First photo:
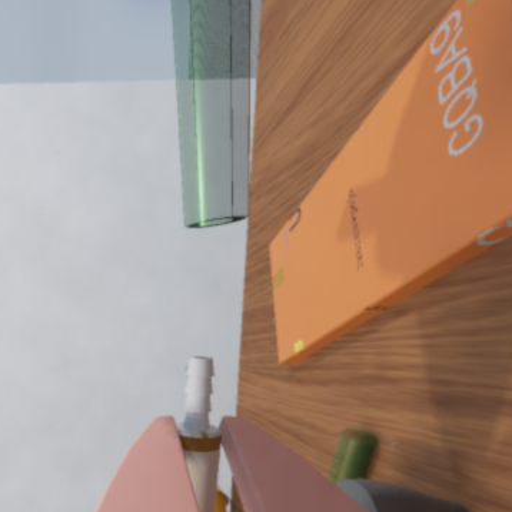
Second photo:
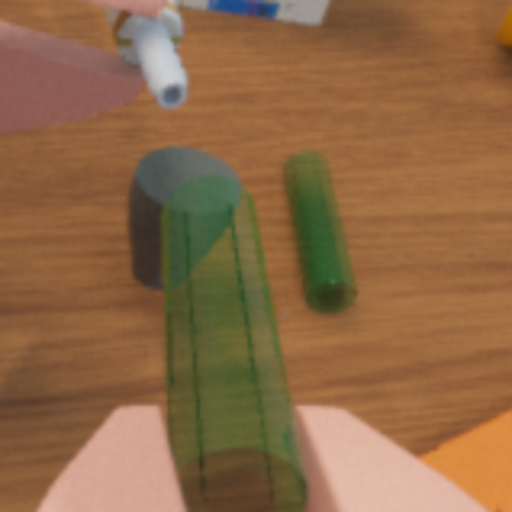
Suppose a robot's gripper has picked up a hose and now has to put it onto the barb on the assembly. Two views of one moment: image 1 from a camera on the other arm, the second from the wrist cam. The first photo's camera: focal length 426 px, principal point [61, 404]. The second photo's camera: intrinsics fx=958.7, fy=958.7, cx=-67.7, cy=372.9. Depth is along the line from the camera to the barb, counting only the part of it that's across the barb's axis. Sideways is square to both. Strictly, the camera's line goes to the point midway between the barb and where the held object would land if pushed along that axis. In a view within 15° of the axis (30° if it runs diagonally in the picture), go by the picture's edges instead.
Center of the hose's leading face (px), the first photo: [216, 222]
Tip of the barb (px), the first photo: [201, 357]
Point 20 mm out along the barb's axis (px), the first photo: [209, 247]
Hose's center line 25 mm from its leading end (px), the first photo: [211, 45]
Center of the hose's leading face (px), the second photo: [208, 215]
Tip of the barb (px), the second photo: [172, 95]
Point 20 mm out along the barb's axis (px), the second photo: [208, 189]
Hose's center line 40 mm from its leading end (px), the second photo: [231, 436]
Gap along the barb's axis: 24.2 mm
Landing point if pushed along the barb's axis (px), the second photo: [164, 98]
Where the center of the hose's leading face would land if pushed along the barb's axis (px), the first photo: [205, 358]
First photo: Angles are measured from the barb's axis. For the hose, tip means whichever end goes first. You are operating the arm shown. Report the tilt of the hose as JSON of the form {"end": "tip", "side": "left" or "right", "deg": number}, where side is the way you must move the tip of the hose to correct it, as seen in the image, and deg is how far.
{"end": "tip", "side": "left", "deg": 6}
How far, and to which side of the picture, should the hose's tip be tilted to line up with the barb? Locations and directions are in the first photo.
6° to the left
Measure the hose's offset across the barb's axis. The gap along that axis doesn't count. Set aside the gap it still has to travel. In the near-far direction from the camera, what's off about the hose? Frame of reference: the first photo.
It's too near the camera.
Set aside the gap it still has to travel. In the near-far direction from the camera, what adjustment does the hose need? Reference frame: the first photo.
Move it farther from the camera.
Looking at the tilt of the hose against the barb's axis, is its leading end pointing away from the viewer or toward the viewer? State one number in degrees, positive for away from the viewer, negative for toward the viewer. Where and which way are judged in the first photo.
16
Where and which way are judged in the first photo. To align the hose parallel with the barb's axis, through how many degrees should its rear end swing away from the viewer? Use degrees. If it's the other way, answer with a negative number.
16
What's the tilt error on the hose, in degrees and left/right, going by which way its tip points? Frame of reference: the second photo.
7° right
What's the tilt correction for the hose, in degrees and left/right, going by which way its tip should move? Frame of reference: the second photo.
7° left
